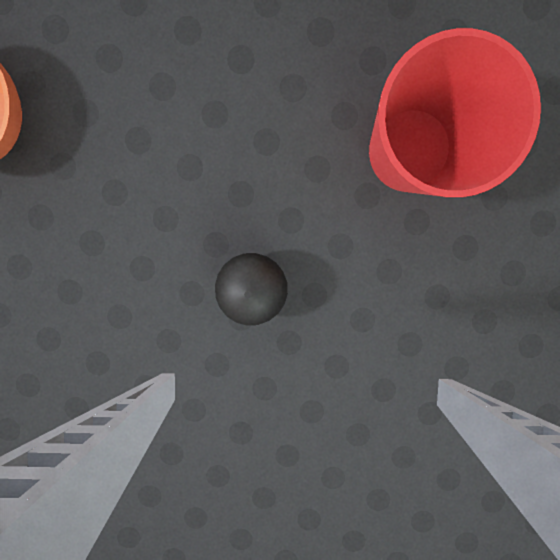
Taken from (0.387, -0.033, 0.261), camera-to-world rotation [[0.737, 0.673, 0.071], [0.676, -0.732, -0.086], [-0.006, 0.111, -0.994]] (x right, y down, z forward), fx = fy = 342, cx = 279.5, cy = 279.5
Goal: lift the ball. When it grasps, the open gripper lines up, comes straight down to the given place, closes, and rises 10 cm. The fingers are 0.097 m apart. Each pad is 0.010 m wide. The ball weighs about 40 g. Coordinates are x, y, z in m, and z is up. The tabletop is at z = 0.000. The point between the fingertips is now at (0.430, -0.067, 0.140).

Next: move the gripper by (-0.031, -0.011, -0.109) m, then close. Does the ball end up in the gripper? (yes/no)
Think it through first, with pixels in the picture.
Open fingertips: (179, 301) and (321, 304)
Their height above the table: 0.030 m
Way in: clear.
The fingers overlap it by 0.019 m from their tips.
Width at the pads: 0.047 m
Once gripped, the pads press on it about 15° from head-on.
Weight: about 40 g
Center of mass: (251, 289), 0.009 m horizontally from the middle of where it's gripped
The pads can hold that.
Answer: yes

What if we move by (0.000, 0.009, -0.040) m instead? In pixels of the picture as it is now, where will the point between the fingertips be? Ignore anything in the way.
(312, 341)

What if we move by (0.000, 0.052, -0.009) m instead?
(397, 282)
